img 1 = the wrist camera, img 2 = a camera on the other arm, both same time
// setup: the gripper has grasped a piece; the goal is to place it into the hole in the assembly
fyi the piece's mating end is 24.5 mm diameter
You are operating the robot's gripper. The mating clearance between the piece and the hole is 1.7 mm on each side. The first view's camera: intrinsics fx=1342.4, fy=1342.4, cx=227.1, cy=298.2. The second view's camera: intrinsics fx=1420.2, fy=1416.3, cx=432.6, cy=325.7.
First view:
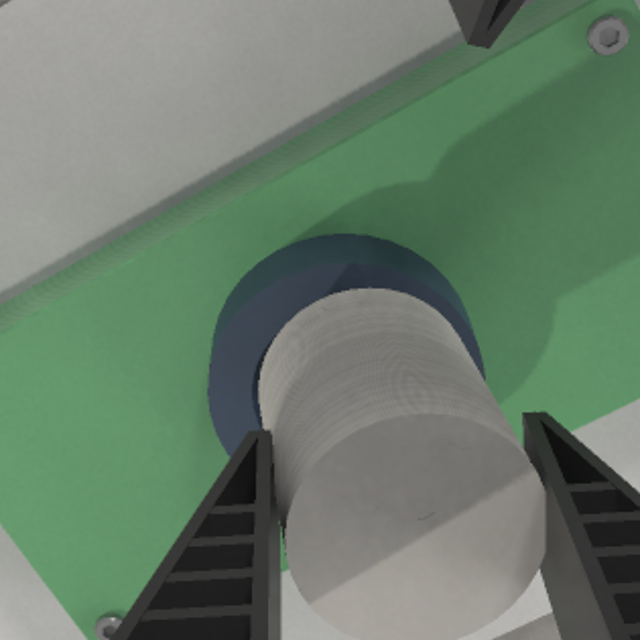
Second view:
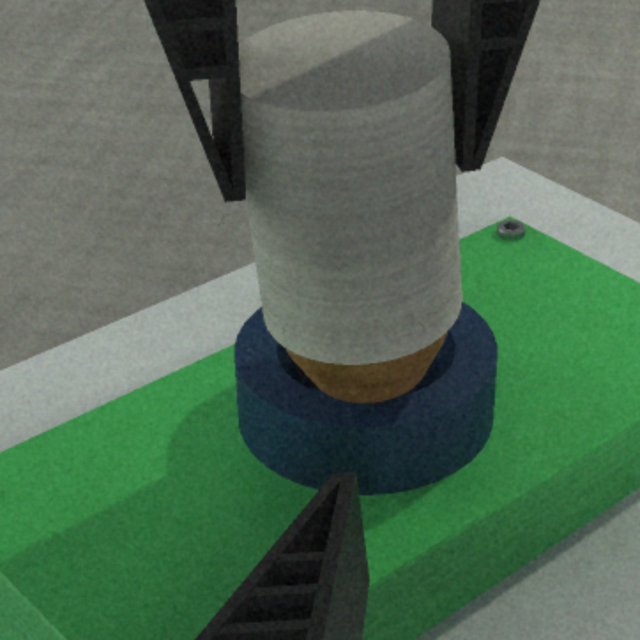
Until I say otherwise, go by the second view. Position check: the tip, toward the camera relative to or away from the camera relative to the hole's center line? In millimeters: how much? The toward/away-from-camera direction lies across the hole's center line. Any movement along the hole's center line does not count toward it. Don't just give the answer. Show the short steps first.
The second view: tip at [369, 366], hole at [366, 346]
The first view: tip at [352, 355], hole at [346, 392]
Let g be the gap along the axis, d the offset away from the second view's camera, and s the offset to the right in the second view
s ≈ 0.4 mm
In the second view it looks -3.0 mm out along the axis: 0.82 g + 0.57 d = -3.0
In the first view it looks -5.3 mm out along the axis: 0.44 g + 0.86 d - 0.27 s = -5.3
Solving: g = 0.8 mm, d = -6.5 mm
So: Toward, 6.5 mm

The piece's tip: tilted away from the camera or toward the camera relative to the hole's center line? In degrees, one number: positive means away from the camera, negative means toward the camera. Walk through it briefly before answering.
Tip at [369, 366]
50 mm back along its center line: [338, 67]
If it were straight, that would be at [369, 59]
The difference has a component of 7.2 px toward the camera
At about 3.06 px/mm, that's 7.2 / 3.06 = 2.4 mm
Its rear end leans asin(2.4 / 50) = 3° that way, so its tip points away from the camera
So: 3

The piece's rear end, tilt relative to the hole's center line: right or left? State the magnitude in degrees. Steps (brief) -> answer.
Tip at [369, 366]
50 mm back along its center line: [338, 67]
If it were straight, that would be at [369, 59]
The difference has a component of 30.0 px left
At about 7.61 px/mm, that's 30.0 / 7.61 = 3.9 mm
Its rear end leans asin(3.9 / 50) = 4° that way, so its tip points right
So: Left, 4 deg
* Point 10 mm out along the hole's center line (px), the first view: [349, 424]
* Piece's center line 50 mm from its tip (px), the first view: [415, 528]
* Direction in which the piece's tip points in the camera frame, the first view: [-0.05, -0.34, 0.94]
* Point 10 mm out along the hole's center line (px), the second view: [366, 292]
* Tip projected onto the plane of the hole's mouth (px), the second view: [369, 371]
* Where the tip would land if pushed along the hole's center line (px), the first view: [352, 352]

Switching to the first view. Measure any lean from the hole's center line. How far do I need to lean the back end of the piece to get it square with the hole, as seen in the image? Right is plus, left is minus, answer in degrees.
-5°

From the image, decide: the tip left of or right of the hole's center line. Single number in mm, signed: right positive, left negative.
1.6
